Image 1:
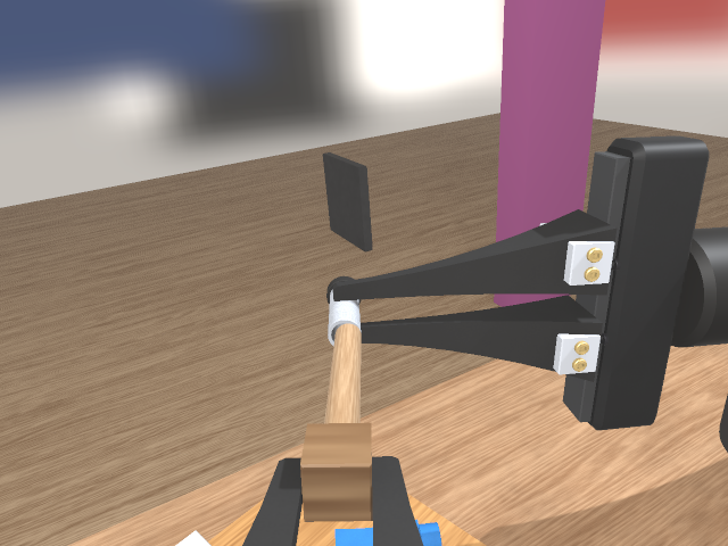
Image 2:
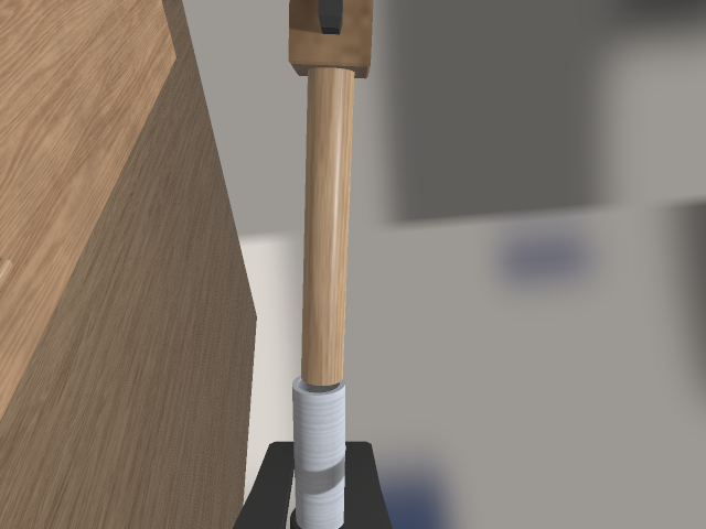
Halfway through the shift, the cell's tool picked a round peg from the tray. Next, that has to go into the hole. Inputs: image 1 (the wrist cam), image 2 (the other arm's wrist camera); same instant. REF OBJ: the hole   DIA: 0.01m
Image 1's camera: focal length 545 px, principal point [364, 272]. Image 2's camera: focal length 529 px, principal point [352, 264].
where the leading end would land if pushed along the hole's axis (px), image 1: [348, 332]
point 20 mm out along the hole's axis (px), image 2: [317, 302]
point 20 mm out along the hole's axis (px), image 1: [344, 361]
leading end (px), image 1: [348, 335]

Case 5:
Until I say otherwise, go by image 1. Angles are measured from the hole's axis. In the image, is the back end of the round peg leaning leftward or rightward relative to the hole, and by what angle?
Leftward, 2°
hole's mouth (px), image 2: [318, 382]

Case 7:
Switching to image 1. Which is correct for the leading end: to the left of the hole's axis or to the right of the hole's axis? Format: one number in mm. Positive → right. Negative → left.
+1.4

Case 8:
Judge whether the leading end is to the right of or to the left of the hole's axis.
right
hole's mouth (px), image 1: [344, 335]
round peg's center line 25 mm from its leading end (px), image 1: [346, 367]

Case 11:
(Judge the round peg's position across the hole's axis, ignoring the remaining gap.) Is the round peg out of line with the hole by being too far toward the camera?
Yes
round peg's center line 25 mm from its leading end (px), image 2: [325, 272]

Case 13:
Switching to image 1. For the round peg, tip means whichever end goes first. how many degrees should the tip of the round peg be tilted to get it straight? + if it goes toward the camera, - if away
+2°

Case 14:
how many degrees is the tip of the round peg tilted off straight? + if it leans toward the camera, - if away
-2°
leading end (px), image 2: [321, 377]
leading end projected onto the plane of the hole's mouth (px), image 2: [322, 385]

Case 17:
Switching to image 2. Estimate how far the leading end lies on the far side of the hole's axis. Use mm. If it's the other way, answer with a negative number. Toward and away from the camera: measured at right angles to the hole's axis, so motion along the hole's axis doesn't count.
-1.5

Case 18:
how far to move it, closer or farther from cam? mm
farther, 1.5 mm
